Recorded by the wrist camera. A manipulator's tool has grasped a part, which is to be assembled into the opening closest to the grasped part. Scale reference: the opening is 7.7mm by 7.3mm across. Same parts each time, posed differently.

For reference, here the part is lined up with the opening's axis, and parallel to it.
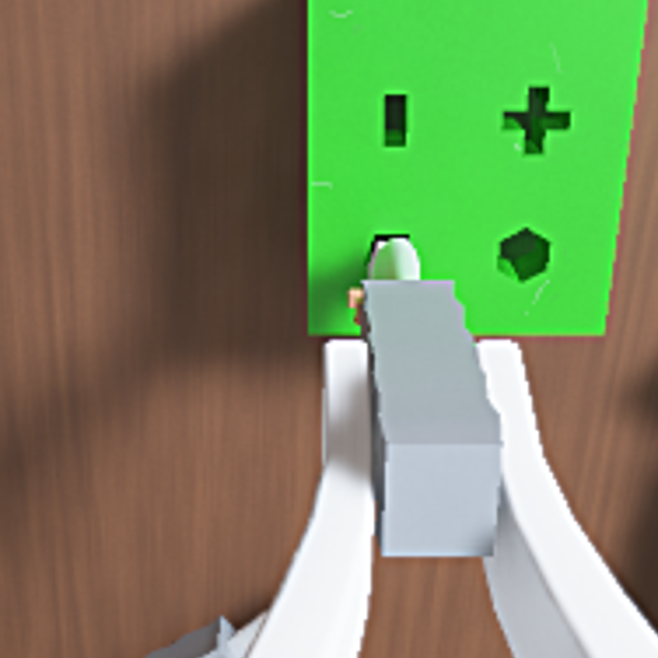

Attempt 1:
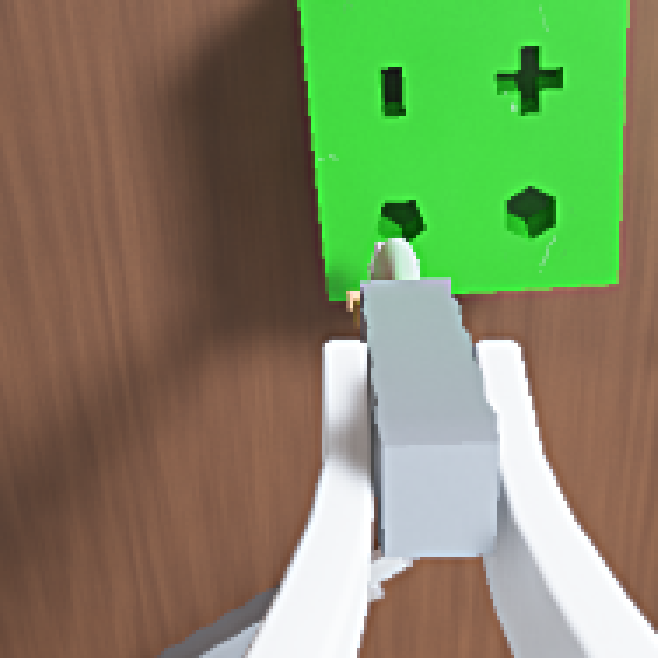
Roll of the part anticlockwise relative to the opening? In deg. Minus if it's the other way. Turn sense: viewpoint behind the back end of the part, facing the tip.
-4

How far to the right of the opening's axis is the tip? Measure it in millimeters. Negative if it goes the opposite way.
-1.2

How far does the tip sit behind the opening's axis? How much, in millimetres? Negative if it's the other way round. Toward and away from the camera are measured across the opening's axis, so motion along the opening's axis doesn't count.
2.1

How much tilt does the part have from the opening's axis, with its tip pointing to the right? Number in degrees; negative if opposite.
-5
